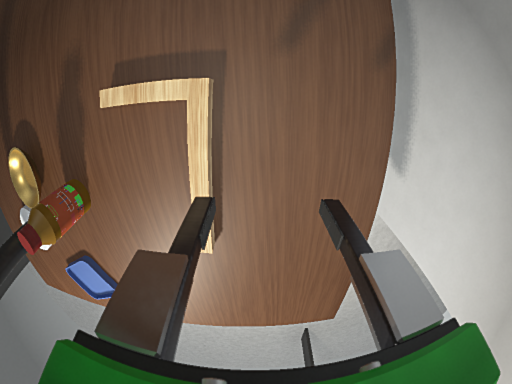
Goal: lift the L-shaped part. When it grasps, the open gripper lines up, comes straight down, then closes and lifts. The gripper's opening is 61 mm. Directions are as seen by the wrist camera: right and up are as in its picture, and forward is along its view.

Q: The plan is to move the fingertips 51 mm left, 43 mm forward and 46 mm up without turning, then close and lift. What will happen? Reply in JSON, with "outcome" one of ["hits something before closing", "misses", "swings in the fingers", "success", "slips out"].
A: {"outcome": "success"}

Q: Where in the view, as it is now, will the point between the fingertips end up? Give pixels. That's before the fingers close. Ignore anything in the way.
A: [201, 144]
